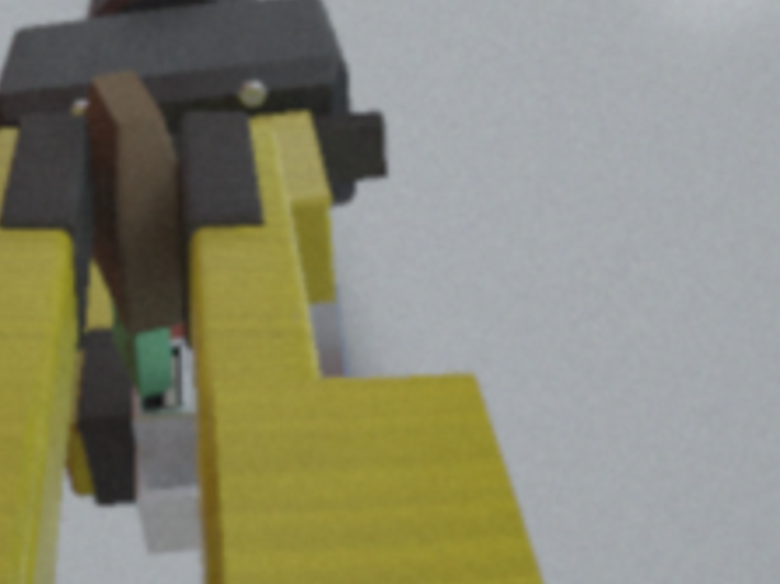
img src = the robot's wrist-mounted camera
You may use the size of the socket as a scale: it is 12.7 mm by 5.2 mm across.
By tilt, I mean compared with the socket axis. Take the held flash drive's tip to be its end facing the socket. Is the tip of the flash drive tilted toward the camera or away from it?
away
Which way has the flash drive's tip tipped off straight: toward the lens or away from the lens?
Away from the lens, by 1.9°.
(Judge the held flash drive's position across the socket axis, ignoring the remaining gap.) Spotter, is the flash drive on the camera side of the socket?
No
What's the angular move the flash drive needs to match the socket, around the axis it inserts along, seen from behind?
16.9 degrees clockwise
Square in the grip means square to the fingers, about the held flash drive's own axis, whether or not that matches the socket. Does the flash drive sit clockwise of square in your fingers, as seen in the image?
No
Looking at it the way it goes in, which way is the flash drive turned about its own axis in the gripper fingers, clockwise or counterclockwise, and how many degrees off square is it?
17.0° counterclockwise
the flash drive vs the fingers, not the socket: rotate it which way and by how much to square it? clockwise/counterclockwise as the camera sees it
clockwise, 17.0°
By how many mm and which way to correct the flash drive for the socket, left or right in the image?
2 mm right
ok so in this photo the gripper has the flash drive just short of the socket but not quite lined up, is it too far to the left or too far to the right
too far to the left
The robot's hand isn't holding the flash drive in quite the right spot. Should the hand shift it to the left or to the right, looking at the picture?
It should shift it to the right.
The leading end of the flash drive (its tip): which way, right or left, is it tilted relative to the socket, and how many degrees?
Left, 5.1°
